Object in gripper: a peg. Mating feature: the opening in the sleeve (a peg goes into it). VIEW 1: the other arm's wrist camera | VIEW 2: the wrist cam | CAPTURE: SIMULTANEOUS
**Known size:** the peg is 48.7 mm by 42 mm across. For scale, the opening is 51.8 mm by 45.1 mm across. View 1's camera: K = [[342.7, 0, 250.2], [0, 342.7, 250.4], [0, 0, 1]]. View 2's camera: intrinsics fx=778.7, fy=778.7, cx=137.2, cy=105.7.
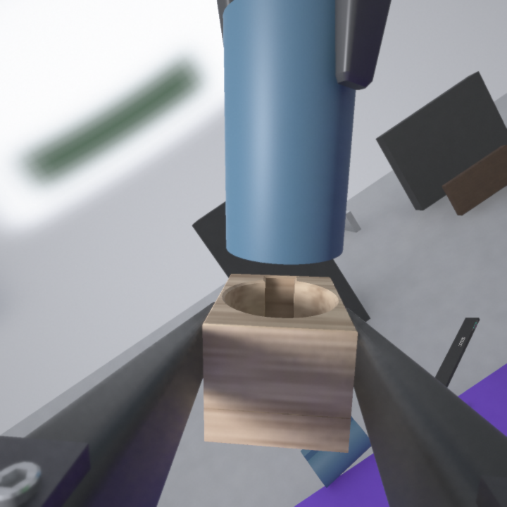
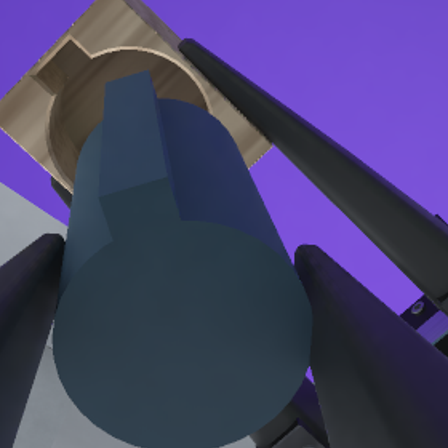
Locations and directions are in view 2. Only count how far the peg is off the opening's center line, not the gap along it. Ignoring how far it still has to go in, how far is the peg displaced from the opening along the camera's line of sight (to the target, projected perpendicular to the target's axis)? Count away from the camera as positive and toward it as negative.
+6 mm
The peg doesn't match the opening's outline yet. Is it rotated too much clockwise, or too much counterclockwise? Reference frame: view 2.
It's rotated too much clockwise.
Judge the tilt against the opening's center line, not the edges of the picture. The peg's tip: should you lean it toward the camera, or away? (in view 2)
away
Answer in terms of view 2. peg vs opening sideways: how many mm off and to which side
9 mm, right
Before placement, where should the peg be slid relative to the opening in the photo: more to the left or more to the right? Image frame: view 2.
It should be slid more to the left.
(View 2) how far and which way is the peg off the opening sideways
9 mm right
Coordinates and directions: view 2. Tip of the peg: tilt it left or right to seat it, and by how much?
Right by 3°
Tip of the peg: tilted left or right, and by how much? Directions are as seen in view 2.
Left by 3°
